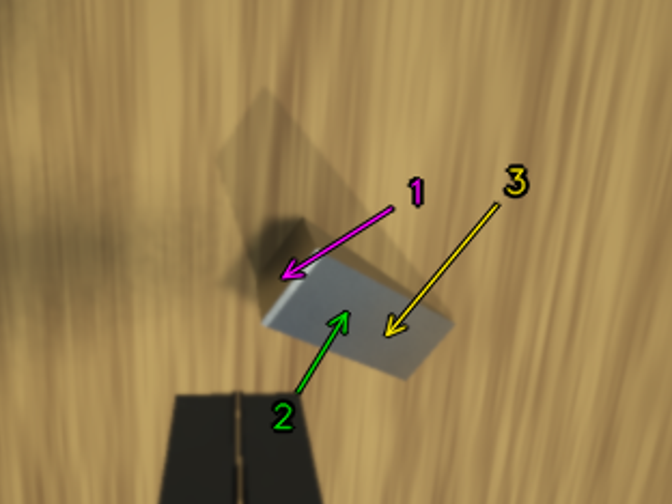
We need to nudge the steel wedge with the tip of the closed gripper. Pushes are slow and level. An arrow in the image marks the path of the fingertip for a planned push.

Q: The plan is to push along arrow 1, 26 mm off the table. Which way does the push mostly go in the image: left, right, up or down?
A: left

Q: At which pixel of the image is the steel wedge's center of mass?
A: (339, 299)

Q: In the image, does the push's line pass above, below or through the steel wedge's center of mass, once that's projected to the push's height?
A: Above it

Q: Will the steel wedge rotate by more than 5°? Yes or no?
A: Yes
